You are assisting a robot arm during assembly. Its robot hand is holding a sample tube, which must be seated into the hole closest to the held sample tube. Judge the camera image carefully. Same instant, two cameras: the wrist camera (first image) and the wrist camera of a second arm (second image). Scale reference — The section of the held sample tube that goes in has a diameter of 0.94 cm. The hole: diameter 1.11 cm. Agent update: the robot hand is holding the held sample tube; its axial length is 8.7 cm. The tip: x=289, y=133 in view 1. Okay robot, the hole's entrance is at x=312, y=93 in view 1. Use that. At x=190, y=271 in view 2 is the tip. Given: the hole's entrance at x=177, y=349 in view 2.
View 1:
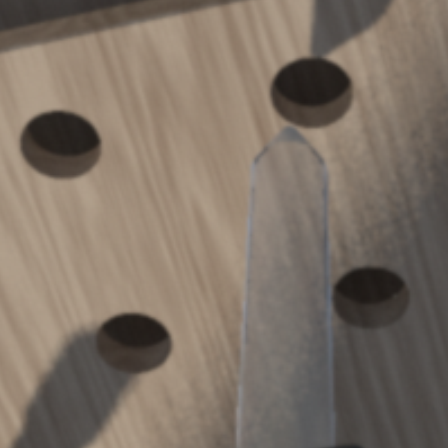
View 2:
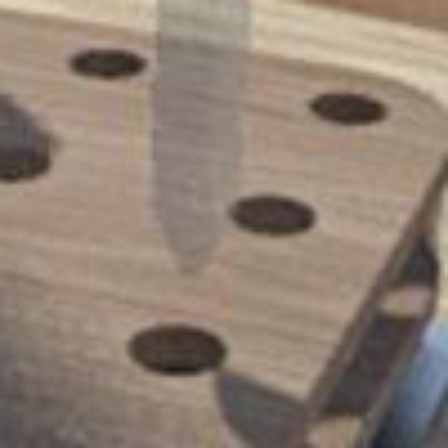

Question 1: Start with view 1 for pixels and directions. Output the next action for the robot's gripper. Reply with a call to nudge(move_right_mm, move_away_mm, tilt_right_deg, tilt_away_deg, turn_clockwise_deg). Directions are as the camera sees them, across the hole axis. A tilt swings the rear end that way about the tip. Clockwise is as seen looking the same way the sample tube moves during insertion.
nudge(2.9, -0.7, 0, 0, 0)
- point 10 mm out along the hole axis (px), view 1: x=312, y=137
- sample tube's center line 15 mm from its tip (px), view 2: x=197, y=145
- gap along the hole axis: 8.2 mm
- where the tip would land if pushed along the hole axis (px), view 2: x=186, y=337
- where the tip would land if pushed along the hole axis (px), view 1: x=289, y=97
